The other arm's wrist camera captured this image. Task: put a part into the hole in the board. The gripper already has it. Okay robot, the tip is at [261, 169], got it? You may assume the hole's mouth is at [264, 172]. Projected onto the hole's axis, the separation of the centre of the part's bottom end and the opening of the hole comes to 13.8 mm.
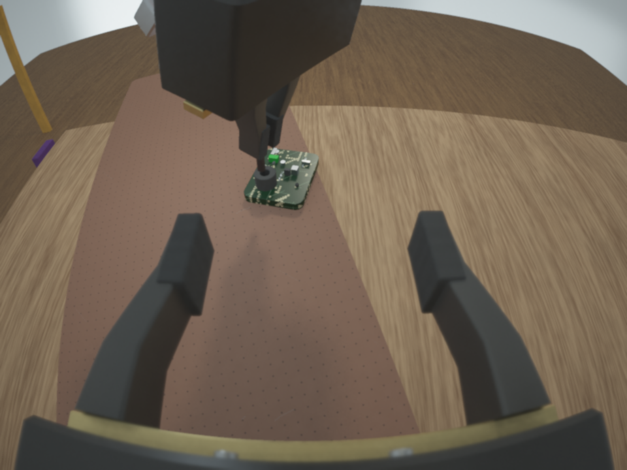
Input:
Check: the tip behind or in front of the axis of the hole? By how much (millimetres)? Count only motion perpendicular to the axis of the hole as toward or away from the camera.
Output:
in front, 12.1 mm

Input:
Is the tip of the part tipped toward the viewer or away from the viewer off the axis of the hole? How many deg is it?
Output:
Can't tell exactly from this view: probably between 10° toward and 26° away. I'd look again from closer, or from another side.
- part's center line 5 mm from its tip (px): [261, 164]
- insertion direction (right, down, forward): [0.00, 0.63, 0.78]
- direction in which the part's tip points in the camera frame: [-0.02, 0.69, 0.72]
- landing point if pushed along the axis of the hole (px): [263, 181]
